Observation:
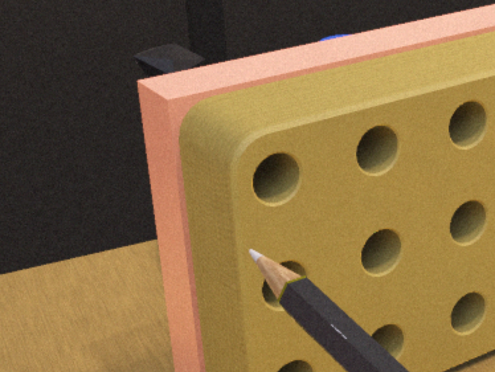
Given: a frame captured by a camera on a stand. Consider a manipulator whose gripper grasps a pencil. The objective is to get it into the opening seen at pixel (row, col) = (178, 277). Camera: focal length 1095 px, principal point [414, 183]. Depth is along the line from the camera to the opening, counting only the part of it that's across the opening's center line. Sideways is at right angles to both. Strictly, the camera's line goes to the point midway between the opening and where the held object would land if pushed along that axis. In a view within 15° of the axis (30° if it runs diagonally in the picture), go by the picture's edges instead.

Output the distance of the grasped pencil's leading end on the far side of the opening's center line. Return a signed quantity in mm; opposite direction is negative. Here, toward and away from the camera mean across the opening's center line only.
-10.6
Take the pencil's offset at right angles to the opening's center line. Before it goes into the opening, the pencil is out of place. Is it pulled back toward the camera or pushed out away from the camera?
Pulled back
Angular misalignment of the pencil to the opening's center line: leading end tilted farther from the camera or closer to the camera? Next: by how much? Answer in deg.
Closer, 2.5°
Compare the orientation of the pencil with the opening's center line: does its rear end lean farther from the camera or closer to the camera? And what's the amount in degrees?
Farther, 2.5°
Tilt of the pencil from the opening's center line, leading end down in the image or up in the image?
Up
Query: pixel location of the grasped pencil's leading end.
[250, 251]
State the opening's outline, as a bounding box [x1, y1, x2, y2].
[253, 153, 300, 203]
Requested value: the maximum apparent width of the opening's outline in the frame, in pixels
53 px
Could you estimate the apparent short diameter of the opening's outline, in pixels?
43 px
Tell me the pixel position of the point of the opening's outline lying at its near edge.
[259, 165]
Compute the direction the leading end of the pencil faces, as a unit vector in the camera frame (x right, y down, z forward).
[-0.57, -0.39, 0.72]
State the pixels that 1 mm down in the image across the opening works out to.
3.6
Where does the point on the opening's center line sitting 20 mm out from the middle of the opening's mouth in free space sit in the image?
[314, 202]
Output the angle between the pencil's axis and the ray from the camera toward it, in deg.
39.2°
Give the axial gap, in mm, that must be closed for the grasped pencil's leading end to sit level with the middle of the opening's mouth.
24.1 mm
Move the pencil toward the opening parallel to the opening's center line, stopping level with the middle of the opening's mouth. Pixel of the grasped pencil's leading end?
[209, 218]
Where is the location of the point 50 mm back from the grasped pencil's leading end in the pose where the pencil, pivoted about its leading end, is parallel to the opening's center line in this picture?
[357, 333]
